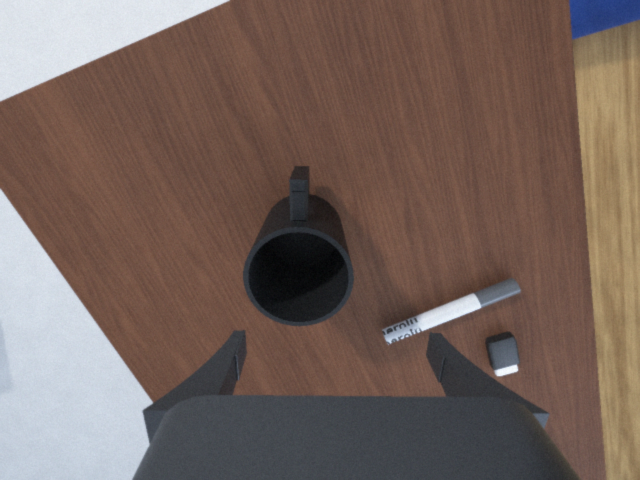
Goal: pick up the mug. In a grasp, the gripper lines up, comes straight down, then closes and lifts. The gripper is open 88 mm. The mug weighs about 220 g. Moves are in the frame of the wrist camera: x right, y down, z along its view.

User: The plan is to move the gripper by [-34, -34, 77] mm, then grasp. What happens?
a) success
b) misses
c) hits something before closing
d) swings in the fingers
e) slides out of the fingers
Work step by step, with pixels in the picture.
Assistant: Open fingertips: [222, 260] and [345, 262]
Their height above the table: 81 mm
Way in: a finger hits the mug at [348, 263].
Answer: c

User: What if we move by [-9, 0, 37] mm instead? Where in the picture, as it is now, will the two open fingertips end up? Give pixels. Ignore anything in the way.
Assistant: [244, 322] and [391, 324]

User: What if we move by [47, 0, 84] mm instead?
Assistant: [336, 306] and [454, 308]

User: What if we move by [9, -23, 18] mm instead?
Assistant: [270, 288] and [433, 290]

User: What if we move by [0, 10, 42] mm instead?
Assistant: [261, 337] and [405, 338]
